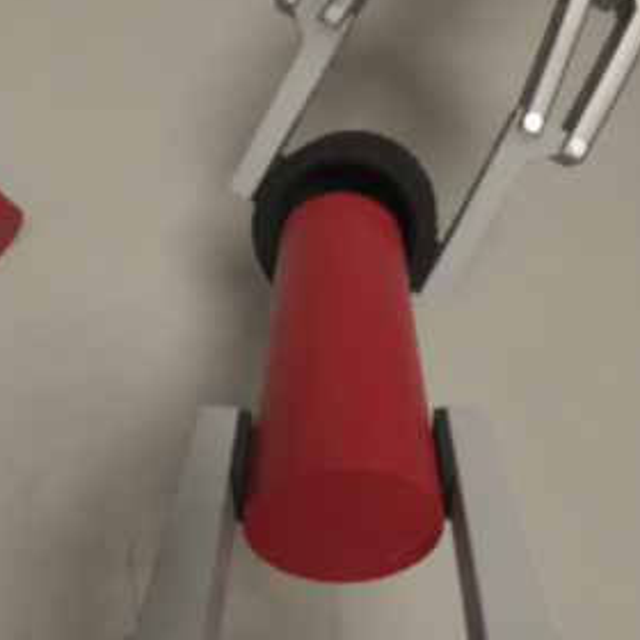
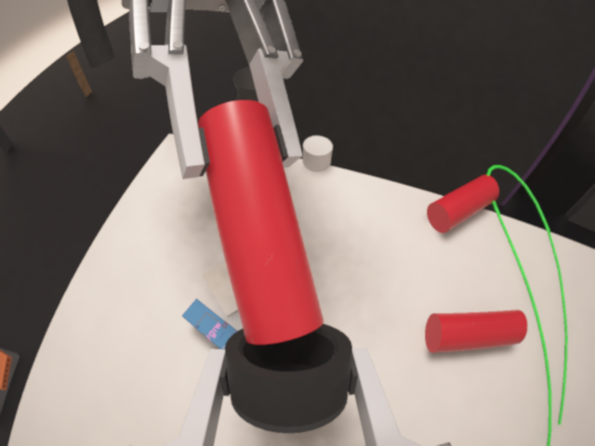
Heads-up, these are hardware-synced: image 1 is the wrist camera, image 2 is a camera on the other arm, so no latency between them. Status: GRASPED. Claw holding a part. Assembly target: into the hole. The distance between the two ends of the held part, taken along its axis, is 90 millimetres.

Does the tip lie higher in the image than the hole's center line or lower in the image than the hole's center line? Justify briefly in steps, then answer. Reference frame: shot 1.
Tip at [340, 247], hole at [343, 231]
Gap along the axis ≈ 5.3 mm
Pushed straight in, it lands at [343, 242]
Its miss has a component of 11.1 px down in the image
Scale that way ≈ 3.64 px/mm
Offset = 11.1 / 3.64 = 3.0 mm
Answer: lower
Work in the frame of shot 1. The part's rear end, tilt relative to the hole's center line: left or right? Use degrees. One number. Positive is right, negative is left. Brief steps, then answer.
Tip at [340, 247]
50 mm back along its center line: [342, 372]
If it were straight, that would be at [310, 309]
The difference has a component of 30.5 px right
At about 5.09 px/mm, that's 30.5 / 5.09 = 6.0 mm
Its rear end leans asin(6.0 / 50) = 7° that way, so its tip points left
Answer: +7
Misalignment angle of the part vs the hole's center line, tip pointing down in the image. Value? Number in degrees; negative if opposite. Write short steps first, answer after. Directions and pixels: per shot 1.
Tip at [340, 247]
50 mm back along its center line: [342, 372]
If it were straight, that would be at [310, 309]
The difference has a component of 65.9 px down in the image
At about 4.67 px/mm, that's 65.9 / 4.67 = 14.1 mm
Its rear end leans asin(14.1 / 50) = 16° that way, so its tip points up in the image
Answer: -16
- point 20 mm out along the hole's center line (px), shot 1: [333, 250]
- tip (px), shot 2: [284, 329]
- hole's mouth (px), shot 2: [288, 344]
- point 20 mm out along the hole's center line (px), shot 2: [288, 297]
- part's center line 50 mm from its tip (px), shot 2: [253, 208]
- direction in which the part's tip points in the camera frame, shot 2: [0.25, 0.96, -0.11]
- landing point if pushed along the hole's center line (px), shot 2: [285, 341]
